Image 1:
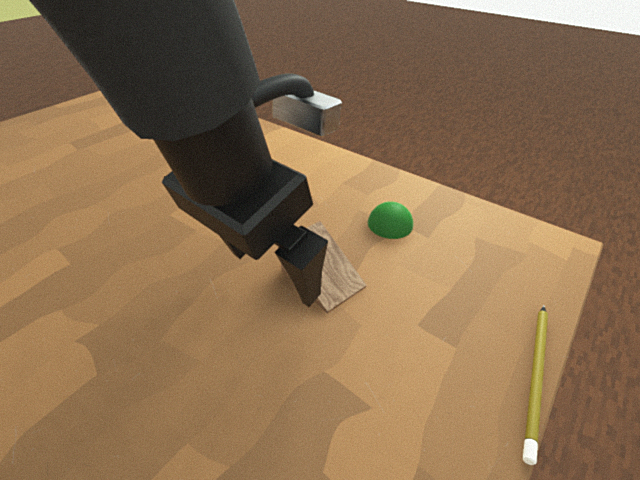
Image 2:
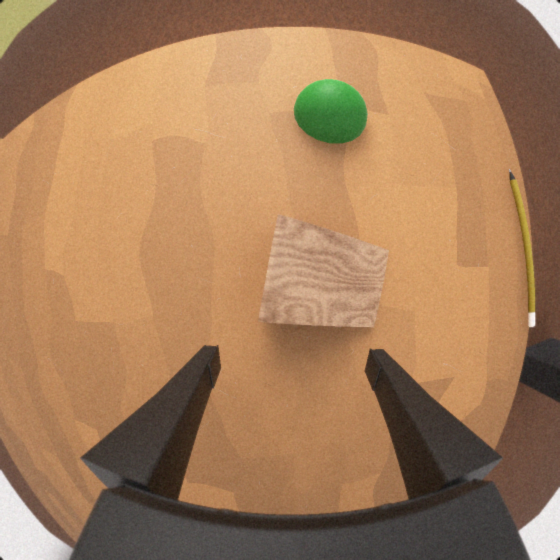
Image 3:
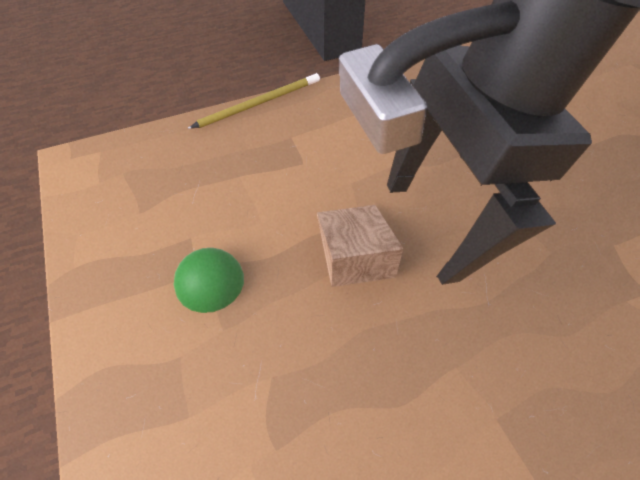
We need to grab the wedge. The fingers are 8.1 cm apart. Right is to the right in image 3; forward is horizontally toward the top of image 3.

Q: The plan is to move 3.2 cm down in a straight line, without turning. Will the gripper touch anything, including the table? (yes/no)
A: yes
